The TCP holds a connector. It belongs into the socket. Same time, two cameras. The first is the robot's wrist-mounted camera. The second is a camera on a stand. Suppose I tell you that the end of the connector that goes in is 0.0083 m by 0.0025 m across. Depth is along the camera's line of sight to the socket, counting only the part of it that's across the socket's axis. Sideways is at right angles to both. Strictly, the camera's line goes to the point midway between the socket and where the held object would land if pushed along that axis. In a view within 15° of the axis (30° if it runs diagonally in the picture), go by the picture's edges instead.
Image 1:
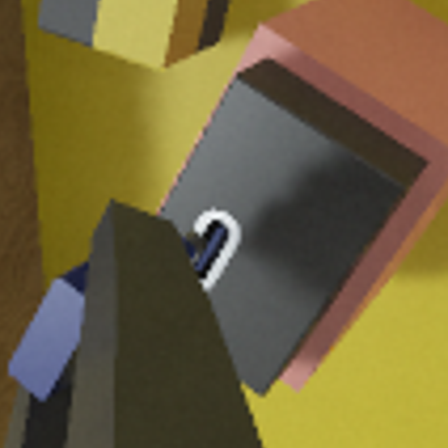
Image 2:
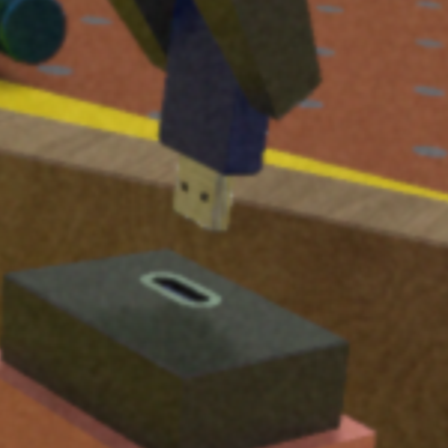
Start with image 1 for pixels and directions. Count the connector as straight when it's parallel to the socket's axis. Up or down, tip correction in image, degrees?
Up 4°

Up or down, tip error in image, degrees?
Down 4°

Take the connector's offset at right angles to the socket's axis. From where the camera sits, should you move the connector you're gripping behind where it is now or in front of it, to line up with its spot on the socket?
Behind

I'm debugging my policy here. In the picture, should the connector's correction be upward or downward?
Downward

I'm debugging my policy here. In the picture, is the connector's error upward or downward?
Upward
